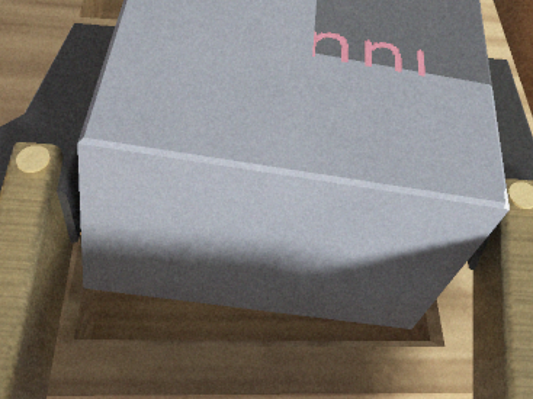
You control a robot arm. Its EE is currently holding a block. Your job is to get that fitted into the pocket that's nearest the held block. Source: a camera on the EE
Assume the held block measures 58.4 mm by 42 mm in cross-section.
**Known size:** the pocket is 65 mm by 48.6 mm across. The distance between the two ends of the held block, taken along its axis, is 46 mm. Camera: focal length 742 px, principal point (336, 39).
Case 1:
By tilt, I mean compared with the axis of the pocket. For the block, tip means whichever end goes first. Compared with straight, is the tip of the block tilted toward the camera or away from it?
The tip is tilted 4° away from the camera.

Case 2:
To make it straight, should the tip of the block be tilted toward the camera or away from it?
The tip should be tilted 4° toward the camera.

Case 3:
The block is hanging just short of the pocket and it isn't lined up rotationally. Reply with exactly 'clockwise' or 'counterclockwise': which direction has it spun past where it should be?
clockwise

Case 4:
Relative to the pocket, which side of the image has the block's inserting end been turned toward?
Left

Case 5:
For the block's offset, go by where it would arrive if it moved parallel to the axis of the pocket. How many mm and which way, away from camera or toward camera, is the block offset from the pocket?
1.6 mm toward the camera.

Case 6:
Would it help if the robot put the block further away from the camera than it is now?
Yes
